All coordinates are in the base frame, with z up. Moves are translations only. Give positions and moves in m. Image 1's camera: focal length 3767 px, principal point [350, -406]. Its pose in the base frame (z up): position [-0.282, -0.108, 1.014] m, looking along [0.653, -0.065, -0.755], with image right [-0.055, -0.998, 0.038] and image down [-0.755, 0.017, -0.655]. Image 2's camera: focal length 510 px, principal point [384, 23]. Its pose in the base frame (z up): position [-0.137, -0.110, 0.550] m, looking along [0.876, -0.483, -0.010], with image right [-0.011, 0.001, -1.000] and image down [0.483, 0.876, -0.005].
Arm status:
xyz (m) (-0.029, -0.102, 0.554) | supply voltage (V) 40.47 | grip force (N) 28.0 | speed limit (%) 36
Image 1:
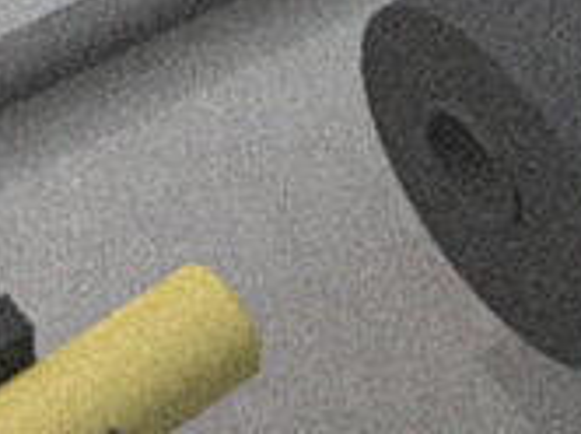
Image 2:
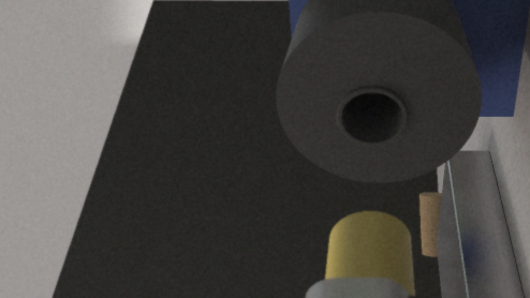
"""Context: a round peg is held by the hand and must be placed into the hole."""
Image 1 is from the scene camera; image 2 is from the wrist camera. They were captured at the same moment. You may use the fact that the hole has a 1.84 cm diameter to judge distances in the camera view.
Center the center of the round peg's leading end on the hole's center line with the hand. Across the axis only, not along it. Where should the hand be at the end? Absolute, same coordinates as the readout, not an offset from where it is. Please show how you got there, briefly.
Now at (-0.029, -0.102, 0.554)
Move by (-0.001, -0.001, 0.000)
x: -0.029 - 0.001 = -0.030
y: -0.102 - 0.001 = -0.103
z: 0.554 + 0.000 = 0.554
So: (-0.030, -0.103, 0.554)

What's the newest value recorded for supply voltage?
40.47 V
